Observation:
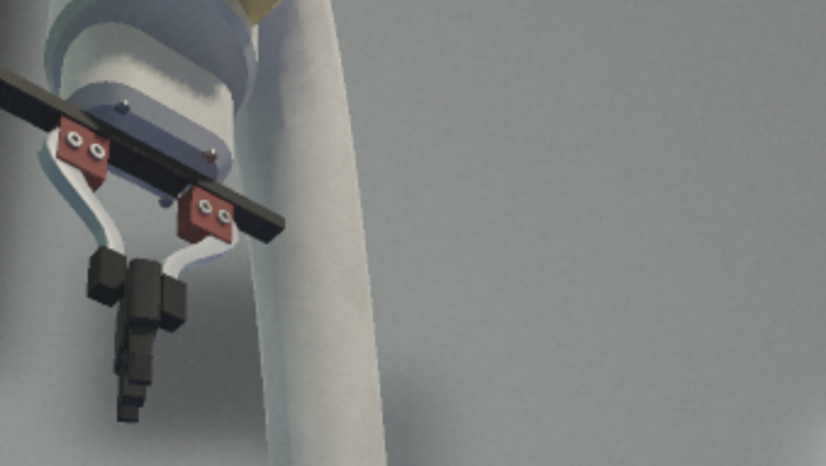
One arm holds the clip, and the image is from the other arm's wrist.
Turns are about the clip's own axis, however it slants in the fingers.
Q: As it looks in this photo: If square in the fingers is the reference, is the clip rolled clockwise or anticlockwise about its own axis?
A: anticlockwise
